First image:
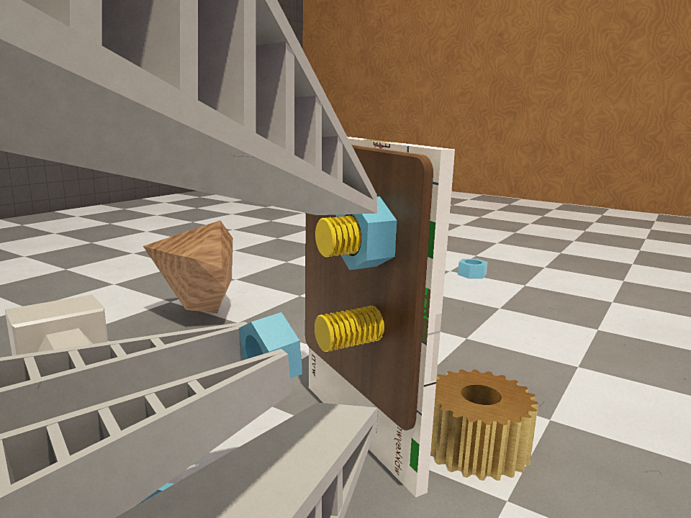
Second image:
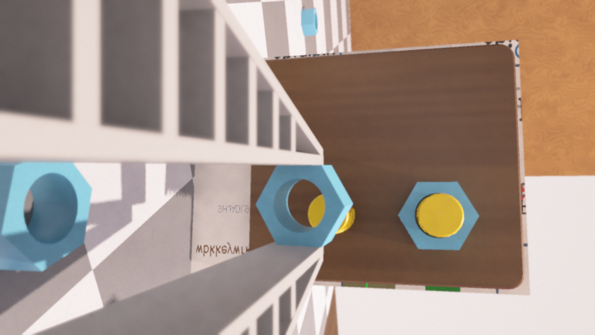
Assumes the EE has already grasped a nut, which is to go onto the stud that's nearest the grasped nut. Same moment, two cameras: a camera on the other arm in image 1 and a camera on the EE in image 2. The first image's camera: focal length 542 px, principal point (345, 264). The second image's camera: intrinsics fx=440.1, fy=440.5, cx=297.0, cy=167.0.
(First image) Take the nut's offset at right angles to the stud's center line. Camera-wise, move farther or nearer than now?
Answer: Nearer
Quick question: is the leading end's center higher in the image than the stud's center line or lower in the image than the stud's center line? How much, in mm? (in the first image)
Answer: Lower, 1.2 mm
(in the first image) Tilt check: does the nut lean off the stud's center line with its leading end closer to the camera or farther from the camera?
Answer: Farther
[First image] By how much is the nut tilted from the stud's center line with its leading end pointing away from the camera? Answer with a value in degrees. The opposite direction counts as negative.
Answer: 3
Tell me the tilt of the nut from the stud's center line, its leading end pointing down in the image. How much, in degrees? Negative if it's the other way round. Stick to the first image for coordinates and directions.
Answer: -8
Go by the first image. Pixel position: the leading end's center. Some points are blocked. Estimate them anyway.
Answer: (285, 344)
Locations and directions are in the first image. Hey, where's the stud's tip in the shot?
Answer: (322, 333)
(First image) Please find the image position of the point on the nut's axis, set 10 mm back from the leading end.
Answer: (255, 355)
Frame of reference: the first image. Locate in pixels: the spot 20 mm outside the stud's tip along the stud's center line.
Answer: (261, 345)
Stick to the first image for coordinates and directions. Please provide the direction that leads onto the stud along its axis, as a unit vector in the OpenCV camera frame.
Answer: [0.87, -0.12, 0.48]
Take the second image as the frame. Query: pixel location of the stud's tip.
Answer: (327, 214)
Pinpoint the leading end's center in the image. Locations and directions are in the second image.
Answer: (310, 202)
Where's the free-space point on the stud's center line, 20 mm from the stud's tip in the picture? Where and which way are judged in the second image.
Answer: (315, 213)
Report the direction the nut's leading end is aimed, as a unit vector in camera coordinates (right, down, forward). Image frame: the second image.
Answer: [0.31, 0.00, 0.95]
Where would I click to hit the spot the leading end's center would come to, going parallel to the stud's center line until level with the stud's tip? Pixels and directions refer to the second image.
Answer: (318, 203)
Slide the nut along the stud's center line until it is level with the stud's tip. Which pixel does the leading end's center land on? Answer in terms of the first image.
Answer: (317, 338)
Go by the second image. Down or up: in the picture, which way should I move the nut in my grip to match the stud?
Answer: down
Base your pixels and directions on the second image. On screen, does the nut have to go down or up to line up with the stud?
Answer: Down
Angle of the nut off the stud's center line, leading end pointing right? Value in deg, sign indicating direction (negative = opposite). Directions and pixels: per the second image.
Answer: 6
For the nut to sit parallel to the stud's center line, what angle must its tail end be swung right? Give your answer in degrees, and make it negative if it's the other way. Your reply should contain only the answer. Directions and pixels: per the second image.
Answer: 6
